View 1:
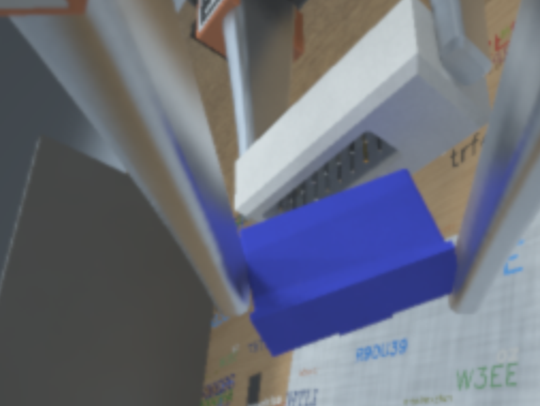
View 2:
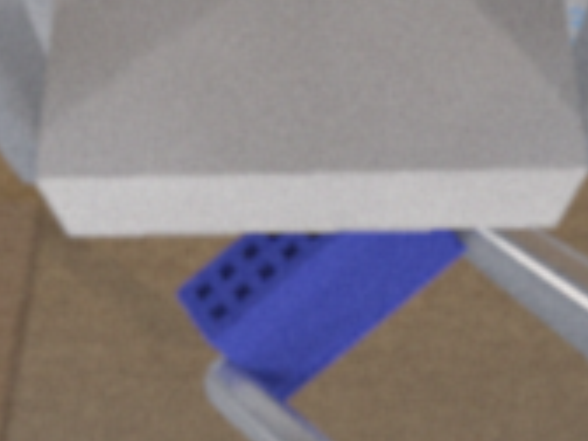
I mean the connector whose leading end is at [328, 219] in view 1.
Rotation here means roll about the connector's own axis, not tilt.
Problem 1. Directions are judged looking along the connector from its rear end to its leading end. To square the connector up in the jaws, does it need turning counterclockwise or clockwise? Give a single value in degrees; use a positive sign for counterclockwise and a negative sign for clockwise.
-14
